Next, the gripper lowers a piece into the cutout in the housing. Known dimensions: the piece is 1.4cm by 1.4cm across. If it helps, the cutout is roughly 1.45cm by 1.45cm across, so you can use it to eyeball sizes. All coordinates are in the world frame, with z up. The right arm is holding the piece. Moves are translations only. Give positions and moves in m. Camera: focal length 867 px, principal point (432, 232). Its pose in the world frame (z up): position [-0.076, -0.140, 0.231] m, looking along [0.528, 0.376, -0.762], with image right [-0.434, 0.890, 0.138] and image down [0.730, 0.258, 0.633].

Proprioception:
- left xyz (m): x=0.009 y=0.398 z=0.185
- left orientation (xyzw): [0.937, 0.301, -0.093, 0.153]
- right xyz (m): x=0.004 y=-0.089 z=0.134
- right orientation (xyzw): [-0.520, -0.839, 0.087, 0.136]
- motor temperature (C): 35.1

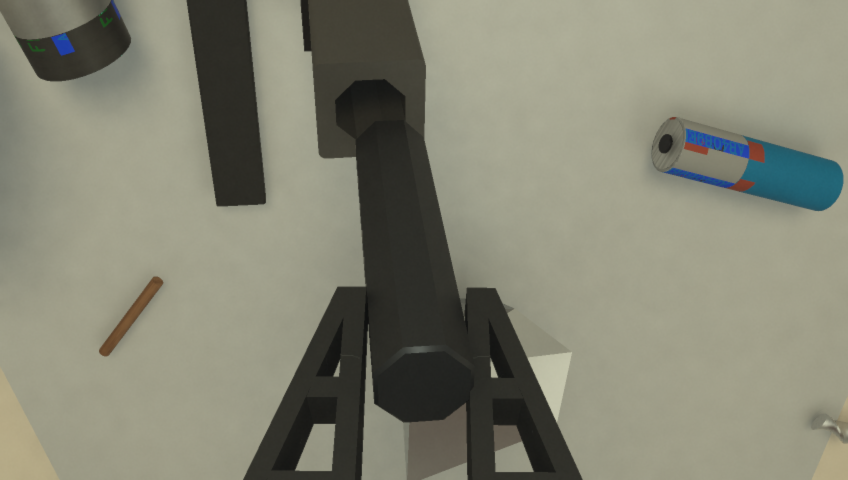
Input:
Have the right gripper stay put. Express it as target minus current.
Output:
x=0.000 y=0.000 z=0.000
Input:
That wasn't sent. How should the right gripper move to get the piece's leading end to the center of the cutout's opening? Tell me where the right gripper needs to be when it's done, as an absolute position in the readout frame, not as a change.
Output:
x=0.000 y=-0.094 z=0.127
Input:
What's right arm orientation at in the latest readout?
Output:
[-0.520, -0.839, 0.087, 0.136]
